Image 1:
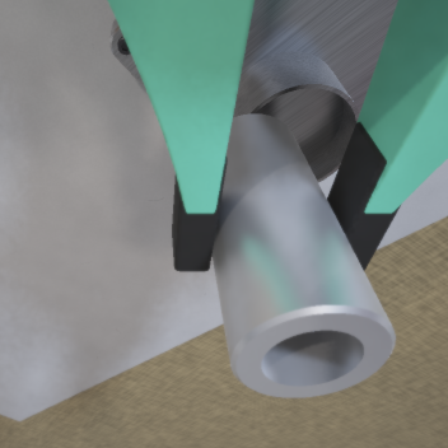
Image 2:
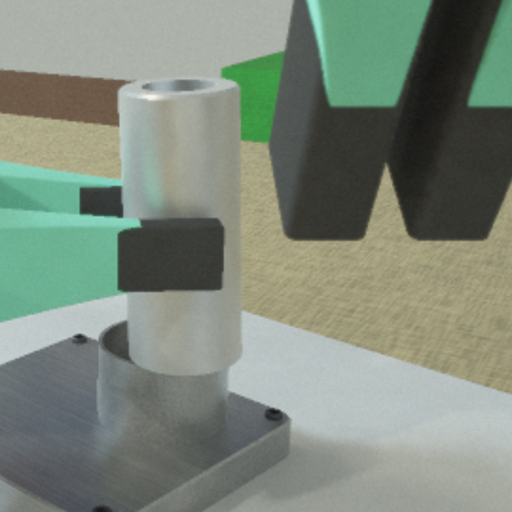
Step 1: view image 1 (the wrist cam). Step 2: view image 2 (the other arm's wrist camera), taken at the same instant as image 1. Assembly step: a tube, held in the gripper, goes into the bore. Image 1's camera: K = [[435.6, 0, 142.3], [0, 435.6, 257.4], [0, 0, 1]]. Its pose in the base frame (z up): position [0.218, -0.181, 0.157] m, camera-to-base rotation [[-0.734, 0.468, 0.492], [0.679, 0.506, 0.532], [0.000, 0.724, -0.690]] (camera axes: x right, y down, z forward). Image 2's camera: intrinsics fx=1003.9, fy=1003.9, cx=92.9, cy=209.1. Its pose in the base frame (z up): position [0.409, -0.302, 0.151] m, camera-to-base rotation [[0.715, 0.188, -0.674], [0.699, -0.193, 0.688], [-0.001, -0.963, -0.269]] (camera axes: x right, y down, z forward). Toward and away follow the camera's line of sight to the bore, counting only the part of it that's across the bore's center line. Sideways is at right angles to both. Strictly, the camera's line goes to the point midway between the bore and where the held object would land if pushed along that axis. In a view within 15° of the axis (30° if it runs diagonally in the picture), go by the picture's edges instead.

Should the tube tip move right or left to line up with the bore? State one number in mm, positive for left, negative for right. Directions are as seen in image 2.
6

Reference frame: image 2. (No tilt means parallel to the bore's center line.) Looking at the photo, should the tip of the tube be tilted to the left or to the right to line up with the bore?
To the left.

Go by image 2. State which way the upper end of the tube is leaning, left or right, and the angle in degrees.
Left, 2.7 degrees

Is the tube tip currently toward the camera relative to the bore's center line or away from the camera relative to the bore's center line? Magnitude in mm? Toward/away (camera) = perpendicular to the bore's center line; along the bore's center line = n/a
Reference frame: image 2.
Toward, 15 mm
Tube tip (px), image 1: (246, 160)
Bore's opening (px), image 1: (296, 143)
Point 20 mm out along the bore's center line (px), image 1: (313, 181)
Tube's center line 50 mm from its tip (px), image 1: (283, 272)
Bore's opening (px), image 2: (163, 340)
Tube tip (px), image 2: (185, 351)
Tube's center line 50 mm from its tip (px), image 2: (181, 175)
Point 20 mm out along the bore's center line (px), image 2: (165, 275)
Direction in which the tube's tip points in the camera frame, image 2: [0.05, 0.96, 0.27]
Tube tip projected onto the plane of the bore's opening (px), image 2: (185, 362)
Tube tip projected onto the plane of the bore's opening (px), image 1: (244, 154)
